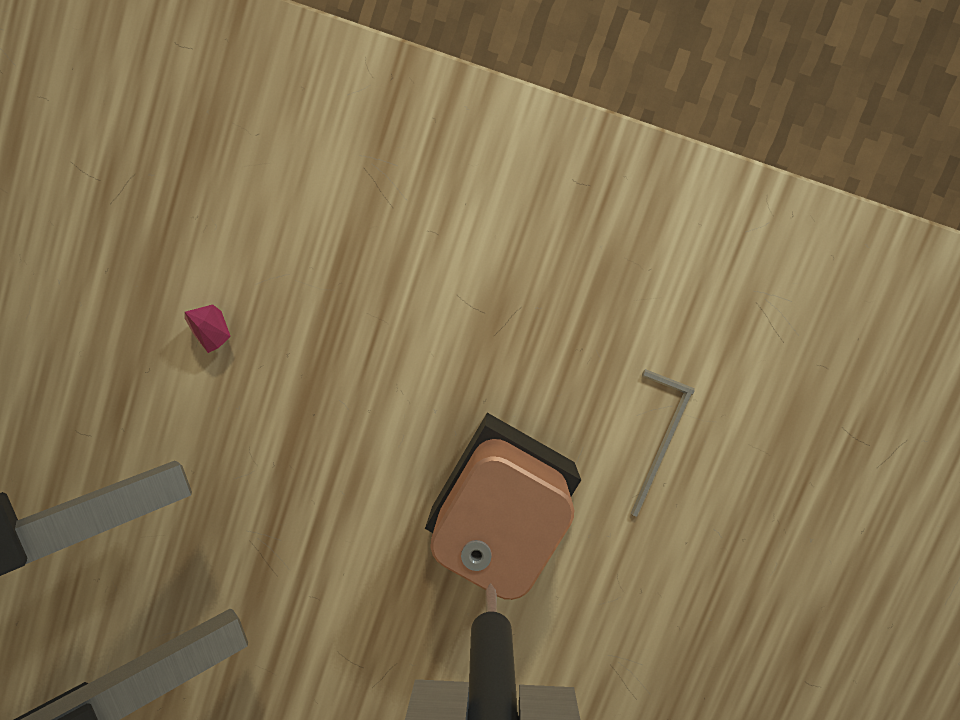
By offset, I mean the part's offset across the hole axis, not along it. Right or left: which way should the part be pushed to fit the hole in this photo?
It should be pushed to the left.

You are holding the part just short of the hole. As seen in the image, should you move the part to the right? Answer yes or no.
No

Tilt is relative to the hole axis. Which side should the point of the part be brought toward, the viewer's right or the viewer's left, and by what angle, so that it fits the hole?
The viewer's right, 2°

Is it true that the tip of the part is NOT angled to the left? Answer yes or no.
no

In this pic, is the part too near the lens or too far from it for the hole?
Too near

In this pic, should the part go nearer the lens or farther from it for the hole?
Farther
